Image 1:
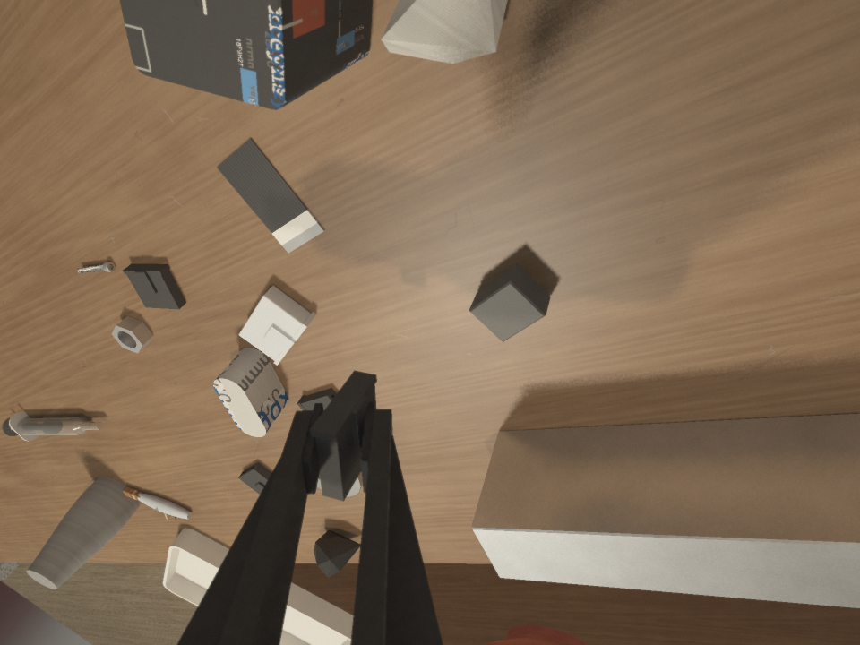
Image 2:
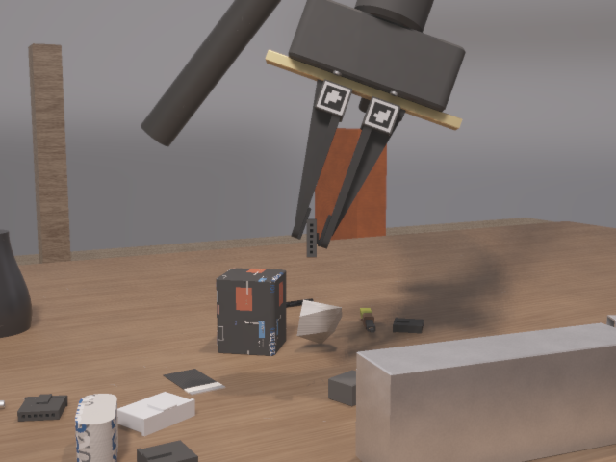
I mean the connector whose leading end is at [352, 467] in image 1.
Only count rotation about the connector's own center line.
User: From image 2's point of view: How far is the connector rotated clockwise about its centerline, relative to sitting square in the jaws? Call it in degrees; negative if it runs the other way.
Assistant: -19.6
